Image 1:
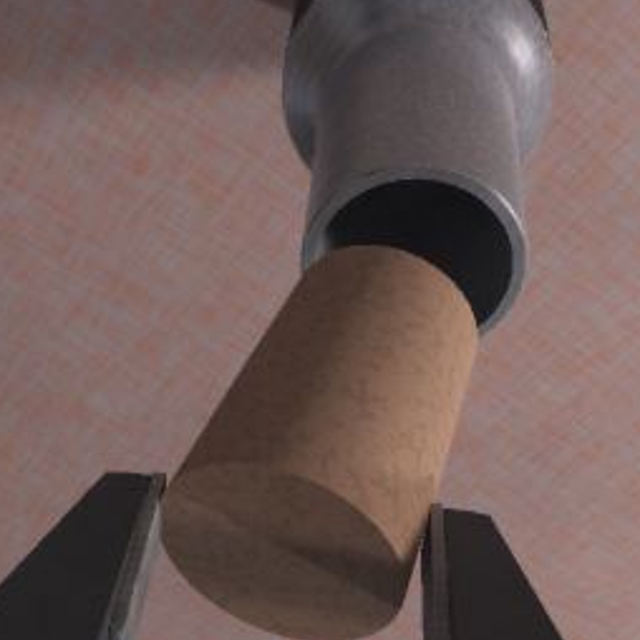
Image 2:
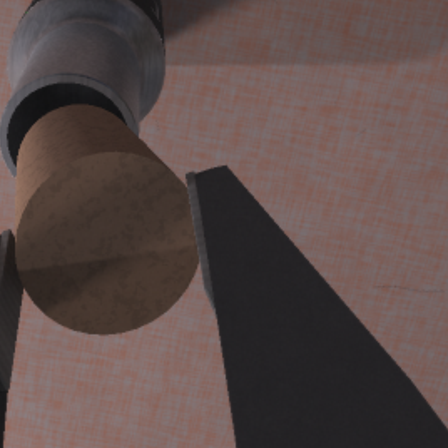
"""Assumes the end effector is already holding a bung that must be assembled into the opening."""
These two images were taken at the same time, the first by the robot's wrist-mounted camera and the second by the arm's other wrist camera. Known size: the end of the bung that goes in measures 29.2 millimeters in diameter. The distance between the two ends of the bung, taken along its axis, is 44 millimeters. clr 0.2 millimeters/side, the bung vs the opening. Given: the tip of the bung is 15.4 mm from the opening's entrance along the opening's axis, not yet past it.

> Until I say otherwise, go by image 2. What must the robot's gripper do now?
Swing the bung's tail end 10 degrees to the left and 11 degrees away from the viewer, pivoting on its tip. Move the bung 3 mm to the left and 2 mm away from the viewer. Then slide it straight in.
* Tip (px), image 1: [383, 327]
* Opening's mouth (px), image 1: [413, 268]
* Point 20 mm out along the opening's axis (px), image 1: [411, 351]
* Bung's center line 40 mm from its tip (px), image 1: [289, 533]
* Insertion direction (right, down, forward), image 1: [0.08, -0.73, 0.68]
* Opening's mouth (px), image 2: [68, 140]
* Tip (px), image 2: [78, 164]
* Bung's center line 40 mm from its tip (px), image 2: [106, 234]
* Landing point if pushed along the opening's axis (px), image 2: [84, 135]
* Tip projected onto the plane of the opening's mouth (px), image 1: [386, 265]
